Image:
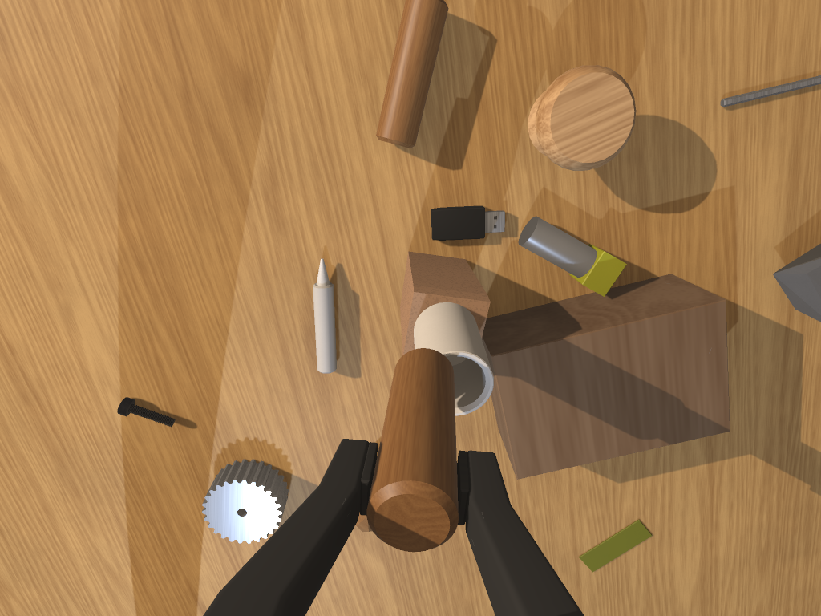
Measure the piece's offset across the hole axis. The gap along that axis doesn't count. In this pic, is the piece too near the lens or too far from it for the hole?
Too near

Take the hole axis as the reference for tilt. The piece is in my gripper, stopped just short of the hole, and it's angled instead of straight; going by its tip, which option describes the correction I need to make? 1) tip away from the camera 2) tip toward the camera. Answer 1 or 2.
2

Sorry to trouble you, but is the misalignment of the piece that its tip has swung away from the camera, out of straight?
Yes

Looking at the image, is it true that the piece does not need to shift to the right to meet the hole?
No

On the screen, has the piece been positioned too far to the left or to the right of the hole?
It has been positioned too far to the left.

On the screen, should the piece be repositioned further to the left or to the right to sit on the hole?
It should be repositioned further to the right.

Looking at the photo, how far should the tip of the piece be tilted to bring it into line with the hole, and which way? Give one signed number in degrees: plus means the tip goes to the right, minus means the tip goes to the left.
-5°
